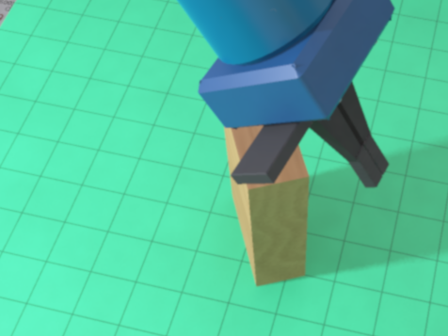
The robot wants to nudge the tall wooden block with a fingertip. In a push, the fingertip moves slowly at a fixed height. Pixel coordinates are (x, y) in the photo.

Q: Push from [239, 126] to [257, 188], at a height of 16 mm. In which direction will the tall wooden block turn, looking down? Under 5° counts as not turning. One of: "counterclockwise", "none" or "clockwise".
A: none
